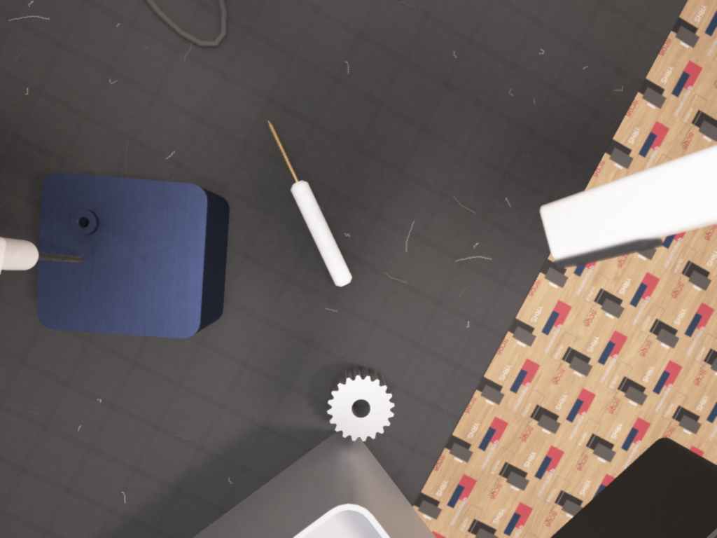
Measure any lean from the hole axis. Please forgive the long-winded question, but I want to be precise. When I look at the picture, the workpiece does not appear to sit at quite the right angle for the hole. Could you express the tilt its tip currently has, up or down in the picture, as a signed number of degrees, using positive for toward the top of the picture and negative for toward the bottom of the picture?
-4°
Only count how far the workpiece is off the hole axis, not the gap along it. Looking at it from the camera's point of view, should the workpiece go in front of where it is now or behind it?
behind
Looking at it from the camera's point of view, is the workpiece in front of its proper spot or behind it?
front
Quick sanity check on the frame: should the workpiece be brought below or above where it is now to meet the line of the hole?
Above
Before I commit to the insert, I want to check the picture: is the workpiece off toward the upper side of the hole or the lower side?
It's off toward the lower side in the picture.
